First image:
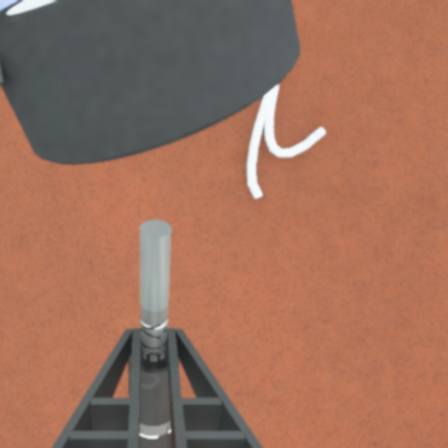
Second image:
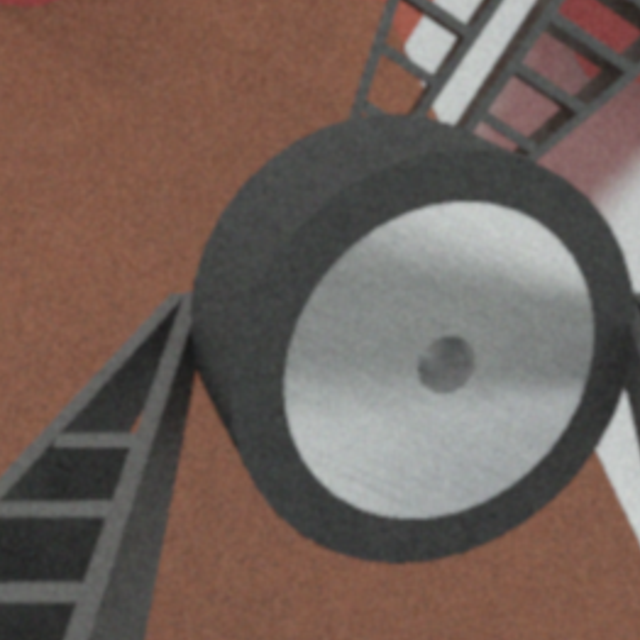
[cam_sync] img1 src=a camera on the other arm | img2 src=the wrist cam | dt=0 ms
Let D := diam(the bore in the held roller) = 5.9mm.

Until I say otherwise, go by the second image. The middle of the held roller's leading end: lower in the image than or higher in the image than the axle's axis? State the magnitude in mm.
Higher, 1.2 mm
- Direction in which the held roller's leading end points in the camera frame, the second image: [-0.36, -0.25, 0.90]
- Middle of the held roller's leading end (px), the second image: [377, 300]
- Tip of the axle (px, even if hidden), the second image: [353, 293]
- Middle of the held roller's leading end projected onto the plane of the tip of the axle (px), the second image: [354, 284]
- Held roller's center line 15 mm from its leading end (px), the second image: [432, 351]
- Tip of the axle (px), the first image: [155, 228]

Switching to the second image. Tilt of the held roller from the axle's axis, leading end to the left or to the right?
Left

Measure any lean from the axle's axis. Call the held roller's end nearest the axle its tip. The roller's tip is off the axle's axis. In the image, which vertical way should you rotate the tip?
Down

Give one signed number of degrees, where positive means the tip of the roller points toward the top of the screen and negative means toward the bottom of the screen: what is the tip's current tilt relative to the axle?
15
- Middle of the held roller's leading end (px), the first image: [160, 97]
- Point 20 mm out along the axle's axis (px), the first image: [156, 122]
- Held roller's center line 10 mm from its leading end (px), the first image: [137, 29]
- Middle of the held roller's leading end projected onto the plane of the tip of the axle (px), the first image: [158, 232]

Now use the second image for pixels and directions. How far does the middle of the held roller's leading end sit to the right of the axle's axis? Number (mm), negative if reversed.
0.2

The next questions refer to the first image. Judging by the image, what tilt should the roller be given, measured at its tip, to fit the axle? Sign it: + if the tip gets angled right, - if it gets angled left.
-20°

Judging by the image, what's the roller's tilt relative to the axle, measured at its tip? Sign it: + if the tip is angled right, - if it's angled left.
20°
